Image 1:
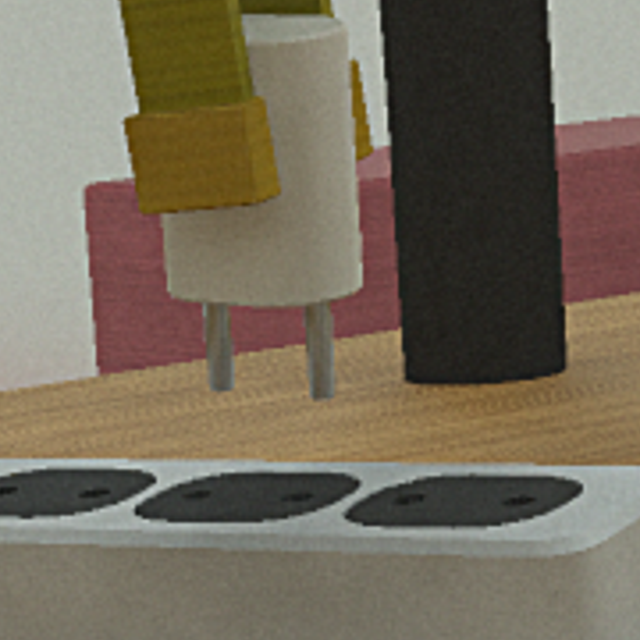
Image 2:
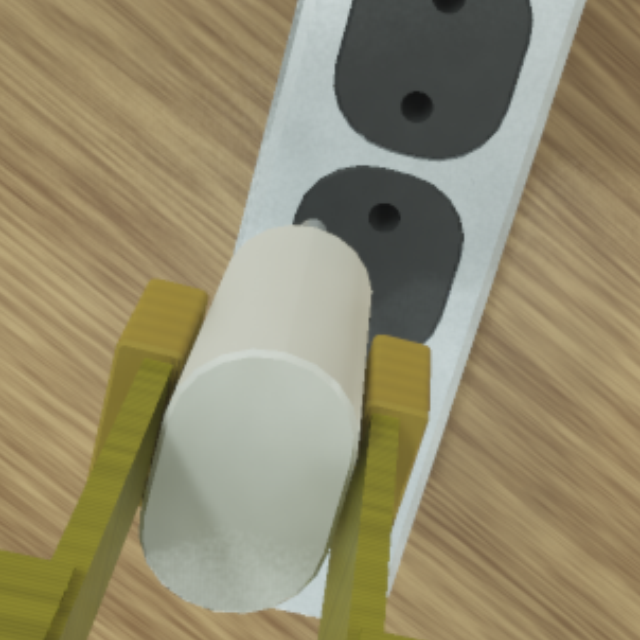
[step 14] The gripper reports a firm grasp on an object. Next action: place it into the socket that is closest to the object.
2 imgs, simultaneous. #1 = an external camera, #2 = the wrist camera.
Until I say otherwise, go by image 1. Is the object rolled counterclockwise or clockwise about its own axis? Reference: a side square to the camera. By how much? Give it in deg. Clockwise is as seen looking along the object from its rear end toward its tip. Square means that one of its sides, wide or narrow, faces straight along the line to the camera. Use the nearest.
Clockwise, 32°
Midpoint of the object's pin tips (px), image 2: (298, 285)
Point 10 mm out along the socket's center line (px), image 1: (238, 436)

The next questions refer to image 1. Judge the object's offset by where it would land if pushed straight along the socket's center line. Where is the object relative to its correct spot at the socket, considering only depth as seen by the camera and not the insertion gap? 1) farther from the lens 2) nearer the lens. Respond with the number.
1
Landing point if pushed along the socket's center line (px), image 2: (307, 249)
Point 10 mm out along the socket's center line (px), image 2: (366, 292)
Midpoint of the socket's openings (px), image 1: (247, 496)
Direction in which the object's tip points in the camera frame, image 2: [-0.06, -0.25, 0.97]

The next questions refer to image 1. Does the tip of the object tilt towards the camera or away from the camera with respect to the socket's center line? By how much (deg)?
Away, 2°

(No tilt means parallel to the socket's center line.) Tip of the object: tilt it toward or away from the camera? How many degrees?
Toward, 2°
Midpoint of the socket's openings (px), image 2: (369, 267)
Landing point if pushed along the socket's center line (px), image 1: (283, 477)

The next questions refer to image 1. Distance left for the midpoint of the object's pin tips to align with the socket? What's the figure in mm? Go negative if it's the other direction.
6.3

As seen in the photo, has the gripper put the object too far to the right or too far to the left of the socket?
It has put it too far to the right.
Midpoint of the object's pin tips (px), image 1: (272, 393)

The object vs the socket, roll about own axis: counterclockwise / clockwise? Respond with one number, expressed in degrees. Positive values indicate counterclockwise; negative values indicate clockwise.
0
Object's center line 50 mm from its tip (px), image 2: (258, 446)
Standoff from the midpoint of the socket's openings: 14.1 mm
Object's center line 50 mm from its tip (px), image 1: (250, 84)
